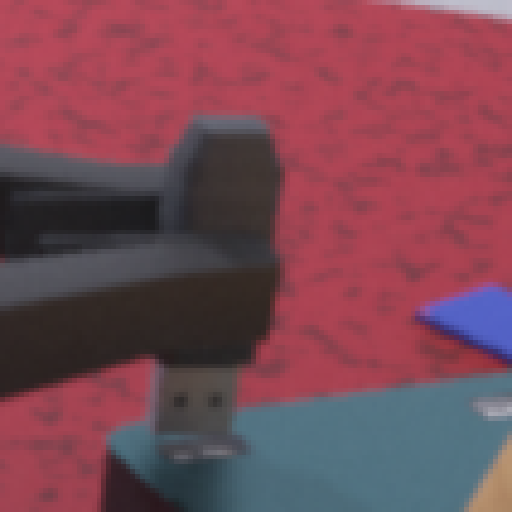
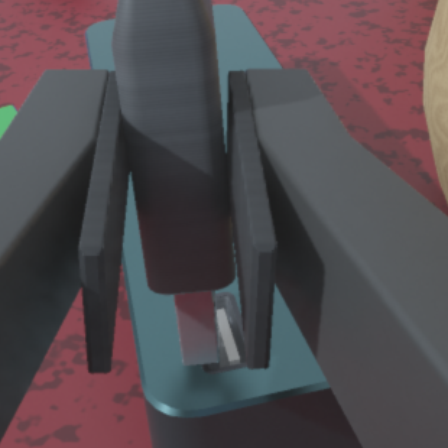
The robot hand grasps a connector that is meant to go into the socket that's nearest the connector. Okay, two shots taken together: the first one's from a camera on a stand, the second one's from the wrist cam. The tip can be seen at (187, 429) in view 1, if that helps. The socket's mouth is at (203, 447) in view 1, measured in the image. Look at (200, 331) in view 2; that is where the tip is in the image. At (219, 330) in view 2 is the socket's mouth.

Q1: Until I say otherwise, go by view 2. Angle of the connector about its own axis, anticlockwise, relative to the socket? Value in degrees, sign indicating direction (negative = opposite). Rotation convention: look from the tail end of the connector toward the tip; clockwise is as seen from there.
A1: -9
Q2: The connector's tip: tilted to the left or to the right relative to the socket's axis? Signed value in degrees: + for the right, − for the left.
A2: 0
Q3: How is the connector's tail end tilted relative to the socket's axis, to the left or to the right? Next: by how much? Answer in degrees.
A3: 0 degrees
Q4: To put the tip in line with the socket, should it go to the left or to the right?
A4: right
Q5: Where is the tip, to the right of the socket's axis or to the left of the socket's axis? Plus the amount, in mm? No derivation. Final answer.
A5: left, 2.4 mm
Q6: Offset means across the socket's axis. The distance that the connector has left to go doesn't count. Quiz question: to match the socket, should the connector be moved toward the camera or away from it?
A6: Away from it
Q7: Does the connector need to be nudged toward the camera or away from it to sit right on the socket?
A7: Away from it
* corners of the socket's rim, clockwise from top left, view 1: (156, 445), (232, 434), (250, 449), (173, 460)
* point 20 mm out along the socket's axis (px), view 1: (219, 322)
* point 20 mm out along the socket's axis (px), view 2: (206, 203)
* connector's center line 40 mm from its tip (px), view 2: (166, 35)
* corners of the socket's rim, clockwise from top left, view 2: (191, 302), (228, 295), (250, 361), (209, 370)
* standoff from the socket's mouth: 1.9 mm
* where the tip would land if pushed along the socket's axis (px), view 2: (201, 342)
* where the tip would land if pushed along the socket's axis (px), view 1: (186, 441)
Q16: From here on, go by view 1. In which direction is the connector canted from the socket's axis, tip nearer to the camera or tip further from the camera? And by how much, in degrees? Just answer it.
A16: nearer, 1 degree
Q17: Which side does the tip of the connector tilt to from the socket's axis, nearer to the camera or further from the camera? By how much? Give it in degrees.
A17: nearer, 1 degree
